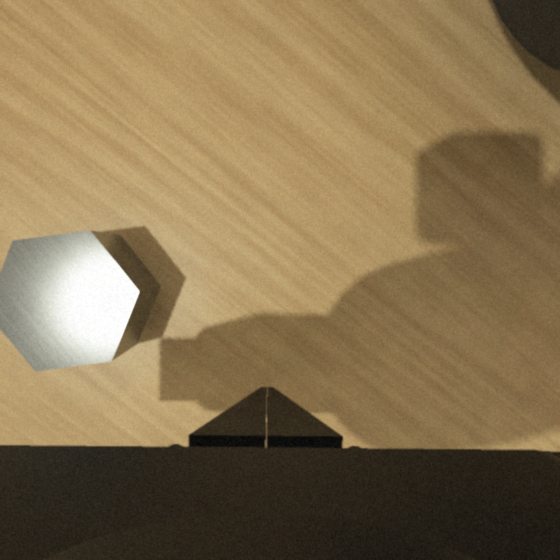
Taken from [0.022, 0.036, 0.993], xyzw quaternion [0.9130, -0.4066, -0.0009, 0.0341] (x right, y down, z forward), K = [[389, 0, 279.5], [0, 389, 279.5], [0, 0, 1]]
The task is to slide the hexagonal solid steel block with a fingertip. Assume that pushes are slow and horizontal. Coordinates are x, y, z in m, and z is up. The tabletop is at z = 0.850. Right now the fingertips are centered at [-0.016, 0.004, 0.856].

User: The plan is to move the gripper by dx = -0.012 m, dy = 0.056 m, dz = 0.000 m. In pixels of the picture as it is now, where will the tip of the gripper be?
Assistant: [125, 316]

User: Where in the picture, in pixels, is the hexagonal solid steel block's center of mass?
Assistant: [81, 297]

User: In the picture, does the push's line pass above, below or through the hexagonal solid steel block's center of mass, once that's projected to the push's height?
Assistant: Through it

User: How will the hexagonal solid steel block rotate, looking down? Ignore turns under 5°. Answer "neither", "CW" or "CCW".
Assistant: neither

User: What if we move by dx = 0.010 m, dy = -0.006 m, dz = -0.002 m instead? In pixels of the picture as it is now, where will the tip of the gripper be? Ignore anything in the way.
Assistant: [296, 381]
